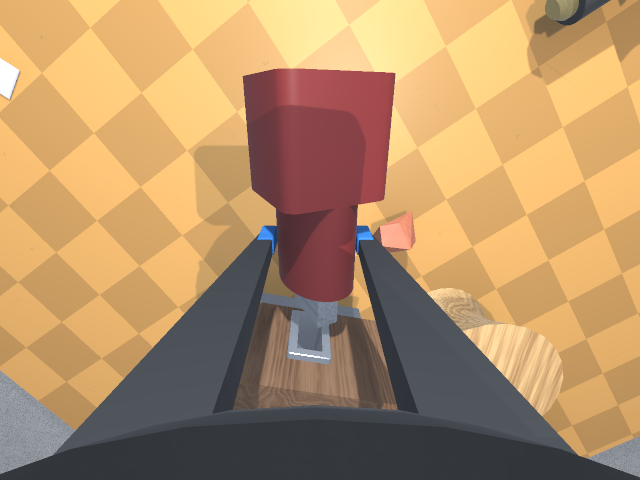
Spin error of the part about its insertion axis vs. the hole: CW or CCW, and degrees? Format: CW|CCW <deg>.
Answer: CCW 27

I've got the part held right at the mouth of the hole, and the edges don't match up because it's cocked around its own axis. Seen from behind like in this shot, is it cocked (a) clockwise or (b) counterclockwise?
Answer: b

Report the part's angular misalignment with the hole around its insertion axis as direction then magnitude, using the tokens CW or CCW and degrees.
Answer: CCW 27

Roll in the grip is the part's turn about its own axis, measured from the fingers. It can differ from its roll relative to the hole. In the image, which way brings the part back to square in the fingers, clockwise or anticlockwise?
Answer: clockwise

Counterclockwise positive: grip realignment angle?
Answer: -27°

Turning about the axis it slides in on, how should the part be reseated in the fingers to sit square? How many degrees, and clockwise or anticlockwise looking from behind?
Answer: 27 degrees clockwise

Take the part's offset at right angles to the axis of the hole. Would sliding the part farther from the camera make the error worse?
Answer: Yes

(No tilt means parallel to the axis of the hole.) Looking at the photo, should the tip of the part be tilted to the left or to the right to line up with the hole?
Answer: To the left.

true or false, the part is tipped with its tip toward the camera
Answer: false

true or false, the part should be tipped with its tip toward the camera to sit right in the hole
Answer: true

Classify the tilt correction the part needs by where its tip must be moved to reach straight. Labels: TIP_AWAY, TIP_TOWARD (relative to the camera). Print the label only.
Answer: TIP_TOWARD
